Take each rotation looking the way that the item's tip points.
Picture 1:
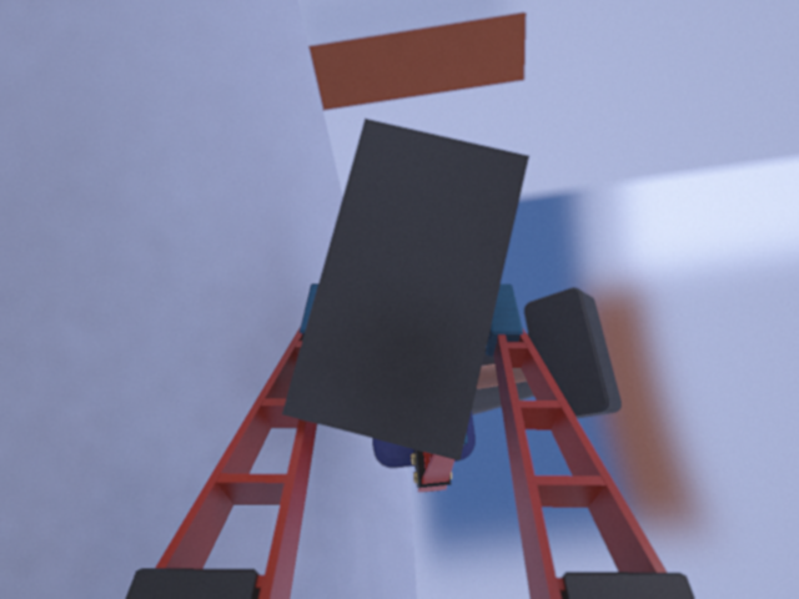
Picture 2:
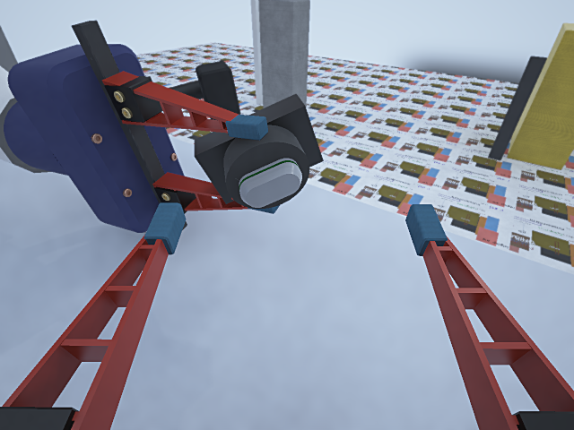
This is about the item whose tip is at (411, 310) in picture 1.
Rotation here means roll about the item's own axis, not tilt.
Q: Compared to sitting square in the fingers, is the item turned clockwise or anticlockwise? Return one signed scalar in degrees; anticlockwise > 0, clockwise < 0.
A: -14
